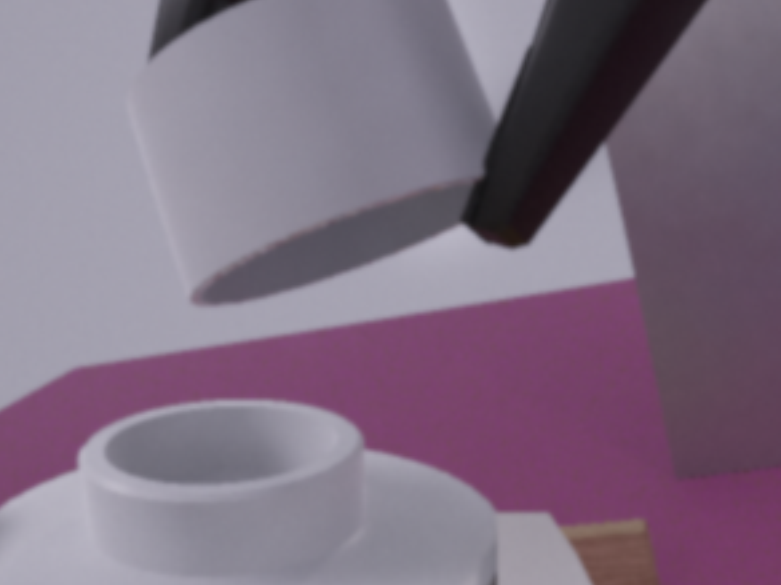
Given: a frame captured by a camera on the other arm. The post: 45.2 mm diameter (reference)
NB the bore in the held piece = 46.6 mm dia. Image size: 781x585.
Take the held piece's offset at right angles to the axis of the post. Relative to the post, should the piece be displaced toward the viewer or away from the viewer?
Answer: Away from the viewer
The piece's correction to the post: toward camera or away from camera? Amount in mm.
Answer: Away from camera, 9.1 mm.
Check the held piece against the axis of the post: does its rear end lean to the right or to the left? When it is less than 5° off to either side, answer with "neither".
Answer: left
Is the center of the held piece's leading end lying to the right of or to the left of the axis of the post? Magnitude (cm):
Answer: right, 2.17 cm
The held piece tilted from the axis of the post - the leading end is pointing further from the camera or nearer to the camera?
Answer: nearer
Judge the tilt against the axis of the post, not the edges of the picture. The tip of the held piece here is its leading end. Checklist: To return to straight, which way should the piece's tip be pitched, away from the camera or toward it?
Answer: The tip should be pitched 19° away from the camera.
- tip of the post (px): x=220, y=440
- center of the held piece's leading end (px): x=356, y=245
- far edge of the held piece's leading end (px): x=359, y=268
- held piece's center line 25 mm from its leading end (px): x=299, y=87
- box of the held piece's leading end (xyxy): [189, 175, 519, 307]
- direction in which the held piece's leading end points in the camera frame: [0.36, 0.93, -0.07]
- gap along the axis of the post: 3.12 cm
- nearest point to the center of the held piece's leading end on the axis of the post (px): x=207, y=242
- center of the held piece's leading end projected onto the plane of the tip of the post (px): x=362, y=453
